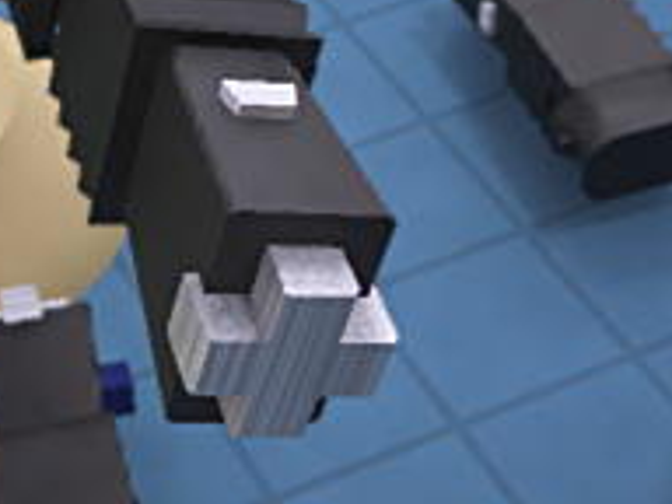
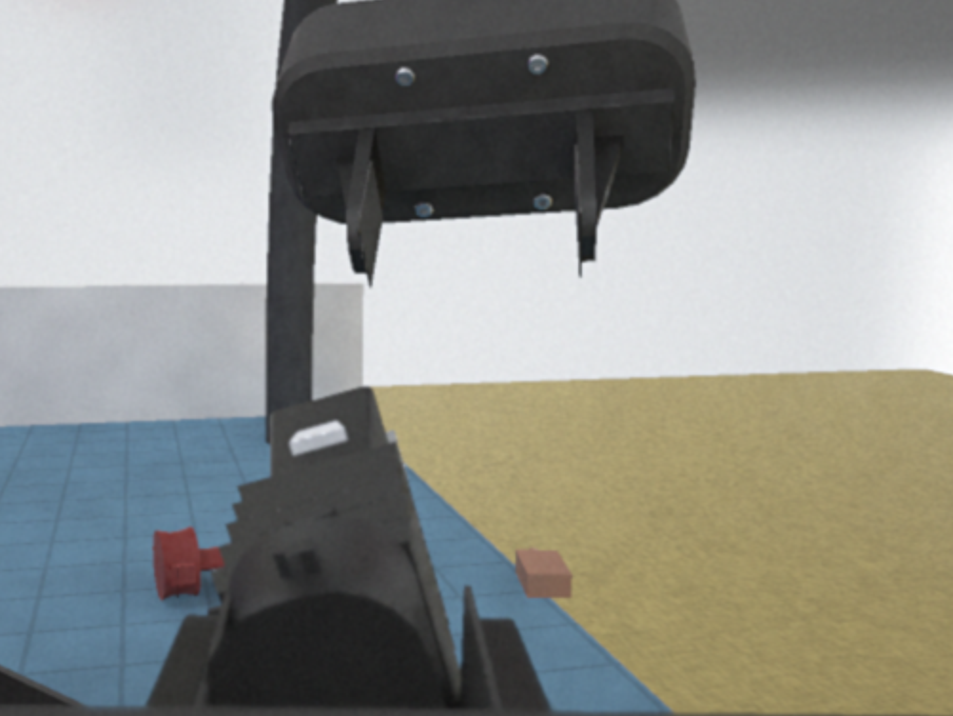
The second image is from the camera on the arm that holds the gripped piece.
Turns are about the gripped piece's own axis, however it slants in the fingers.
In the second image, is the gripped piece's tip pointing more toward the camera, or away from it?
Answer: away
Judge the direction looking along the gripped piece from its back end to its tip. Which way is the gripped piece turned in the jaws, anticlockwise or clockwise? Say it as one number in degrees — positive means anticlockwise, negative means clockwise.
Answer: 17
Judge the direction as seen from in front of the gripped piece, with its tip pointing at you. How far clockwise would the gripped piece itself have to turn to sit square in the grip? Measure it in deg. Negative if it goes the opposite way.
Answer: -17
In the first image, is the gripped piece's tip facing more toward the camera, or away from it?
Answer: toward
